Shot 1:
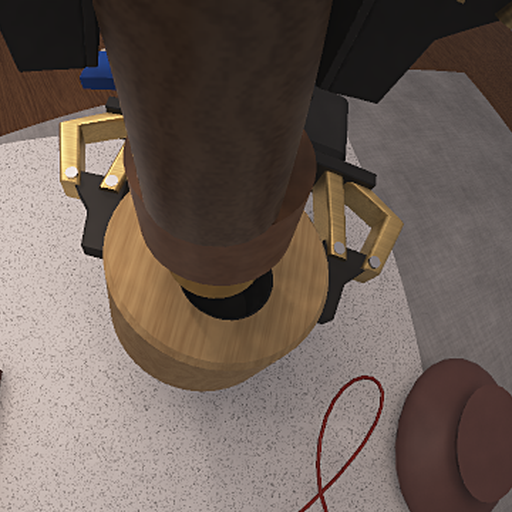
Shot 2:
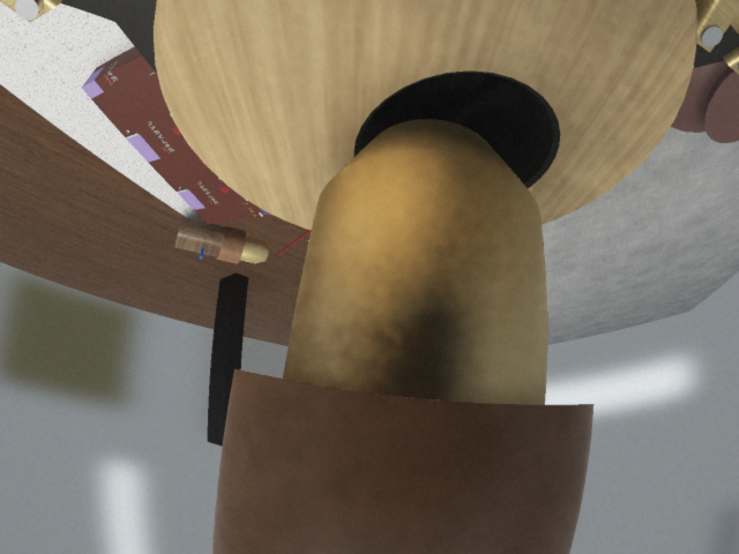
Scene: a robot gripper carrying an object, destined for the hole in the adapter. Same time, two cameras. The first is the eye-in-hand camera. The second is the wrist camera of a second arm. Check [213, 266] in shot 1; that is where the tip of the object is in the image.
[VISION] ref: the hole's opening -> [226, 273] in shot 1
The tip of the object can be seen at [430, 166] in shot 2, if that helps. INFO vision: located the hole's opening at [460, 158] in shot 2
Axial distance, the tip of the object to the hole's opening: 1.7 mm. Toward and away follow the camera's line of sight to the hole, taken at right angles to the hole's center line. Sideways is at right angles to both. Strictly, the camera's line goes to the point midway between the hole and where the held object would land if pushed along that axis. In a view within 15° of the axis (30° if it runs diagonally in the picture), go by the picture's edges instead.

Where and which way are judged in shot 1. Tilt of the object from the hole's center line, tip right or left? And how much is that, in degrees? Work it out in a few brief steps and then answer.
Tip at [213, 266]
50 mm back along its center line: [220, 149]
If it were straight, that would be at [260, 150]
The difference has a component of 36.9 px left
At about 5.65 px/mm, that's 36.9 / 5.65 = 6.5 mm
Its tail end leans asin(6.5 / 50) = 7° that way, so its tip points right
Final answer: Right, 7 deg
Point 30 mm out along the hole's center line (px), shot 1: [253, 218]
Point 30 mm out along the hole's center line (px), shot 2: [494, 395]
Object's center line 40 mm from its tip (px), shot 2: [396, 507]
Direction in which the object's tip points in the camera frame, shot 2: [0.14, -0.93, 0.33]
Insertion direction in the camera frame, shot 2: [0.00, -0.93, 0.37]
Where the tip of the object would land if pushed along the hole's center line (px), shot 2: [429, 156]
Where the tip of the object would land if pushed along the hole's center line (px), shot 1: [212, 269]
